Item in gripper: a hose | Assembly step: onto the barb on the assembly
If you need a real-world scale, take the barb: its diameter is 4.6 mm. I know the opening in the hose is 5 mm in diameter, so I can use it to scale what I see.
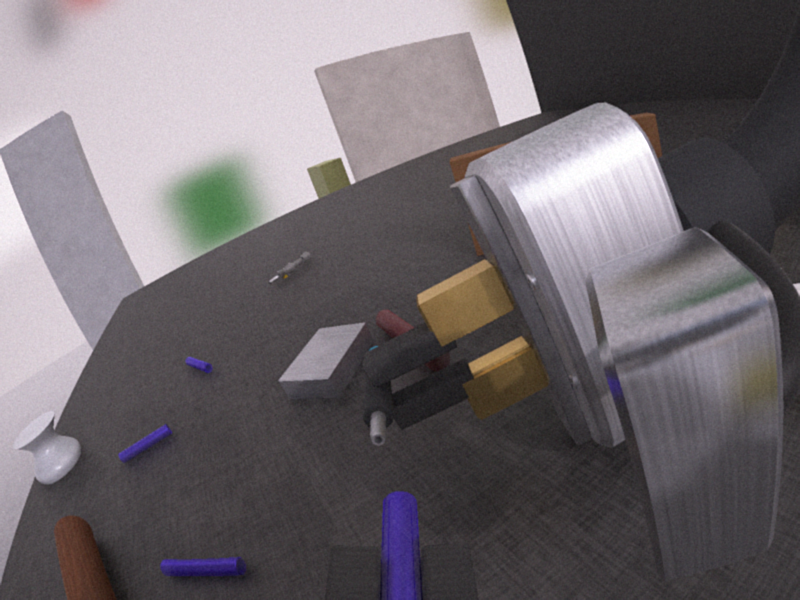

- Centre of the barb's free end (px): (378, 439)
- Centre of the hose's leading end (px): (399, 502)
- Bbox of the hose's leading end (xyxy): [383, 490, 416, 514]
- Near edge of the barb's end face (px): (378, 434)
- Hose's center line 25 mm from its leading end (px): (401, 590)
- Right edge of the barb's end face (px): (384, 439)
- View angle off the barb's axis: 31°
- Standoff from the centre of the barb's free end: 24.5 mm
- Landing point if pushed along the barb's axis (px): (395, 446)
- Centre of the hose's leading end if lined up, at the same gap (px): (378, 495)
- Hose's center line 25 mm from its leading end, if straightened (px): (406, 586)

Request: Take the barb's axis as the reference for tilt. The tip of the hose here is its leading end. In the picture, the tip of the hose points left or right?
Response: right

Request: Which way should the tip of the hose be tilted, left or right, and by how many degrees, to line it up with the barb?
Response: Left, 2 degrees

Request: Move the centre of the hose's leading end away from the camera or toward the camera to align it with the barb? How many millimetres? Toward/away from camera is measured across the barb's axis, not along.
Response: Toward, 2.2 mm

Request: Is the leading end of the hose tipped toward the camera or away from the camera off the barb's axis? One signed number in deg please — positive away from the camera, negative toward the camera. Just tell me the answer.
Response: -3

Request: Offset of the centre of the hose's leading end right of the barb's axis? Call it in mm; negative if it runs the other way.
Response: 4.6

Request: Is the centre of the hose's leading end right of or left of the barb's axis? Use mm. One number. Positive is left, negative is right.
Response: -4.6
